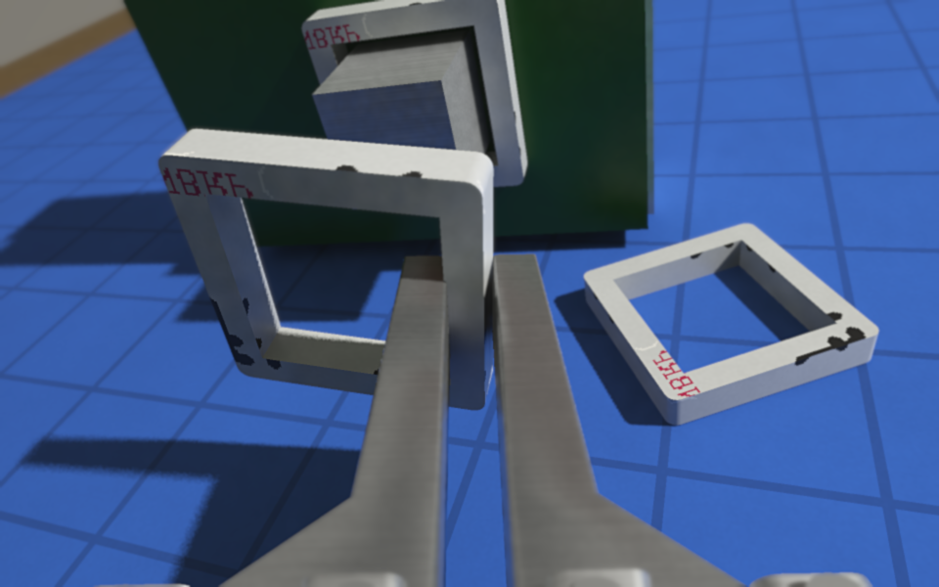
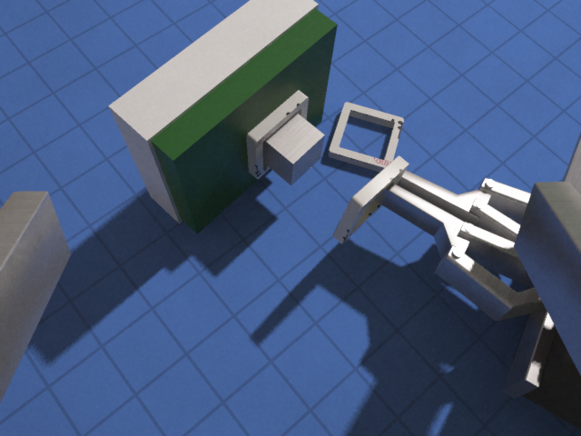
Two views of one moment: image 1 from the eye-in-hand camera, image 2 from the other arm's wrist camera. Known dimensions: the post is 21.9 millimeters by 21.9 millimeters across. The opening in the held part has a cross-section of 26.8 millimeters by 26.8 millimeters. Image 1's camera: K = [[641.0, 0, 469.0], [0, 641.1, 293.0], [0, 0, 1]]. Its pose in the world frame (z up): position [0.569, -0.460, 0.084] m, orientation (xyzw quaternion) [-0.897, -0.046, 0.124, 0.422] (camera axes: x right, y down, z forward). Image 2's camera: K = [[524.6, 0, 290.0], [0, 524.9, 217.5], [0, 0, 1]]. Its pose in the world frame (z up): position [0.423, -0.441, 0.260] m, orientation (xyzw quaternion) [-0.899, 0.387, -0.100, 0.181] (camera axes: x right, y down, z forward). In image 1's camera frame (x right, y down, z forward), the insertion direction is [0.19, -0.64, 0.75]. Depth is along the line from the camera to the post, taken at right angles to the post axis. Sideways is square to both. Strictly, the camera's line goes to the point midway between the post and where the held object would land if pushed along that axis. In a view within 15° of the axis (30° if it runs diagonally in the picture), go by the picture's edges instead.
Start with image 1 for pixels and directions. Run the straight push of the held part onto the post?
Not yet. Twist the held part 10° counterclockwise, as seen from its rear end. Shift the held part 3.3 mm left and 3.0 mm to the far side. Then slide it straight on.
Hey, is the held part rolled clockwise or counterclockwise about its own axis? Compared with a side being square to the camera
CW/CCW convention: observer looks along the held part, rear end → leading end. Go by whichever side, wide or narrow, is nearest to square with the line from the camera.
Counterclockwise
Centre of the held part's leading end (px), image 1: (355, 265)
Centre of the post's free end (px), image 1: (392, 150)
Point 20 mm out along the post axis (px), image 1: (354, 216)
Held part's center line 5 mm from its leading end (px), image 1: (341, 291)
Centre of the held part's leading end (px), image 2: (364, 196)
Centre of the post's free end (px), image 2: (307, 161)
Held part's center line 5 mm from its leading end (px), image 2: (372, 203)
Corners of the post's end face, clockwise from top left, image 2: (293, 164), (324, 135), (320, 158), (291, 186)
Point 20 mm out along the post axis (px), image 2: (338, 186)
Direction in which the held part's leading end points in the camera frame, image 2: [-0.72, -0.65, 0.24]
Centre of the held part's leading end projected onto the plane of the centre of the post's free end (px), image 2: (313, 155)
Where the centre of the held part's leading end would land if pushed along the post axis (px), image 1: (417, 147)
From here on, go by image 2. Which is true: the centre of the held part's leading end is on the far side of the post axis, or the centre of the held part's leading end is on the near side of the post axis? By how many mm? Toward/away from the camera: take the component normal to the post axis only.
Far side, 1.8 mm
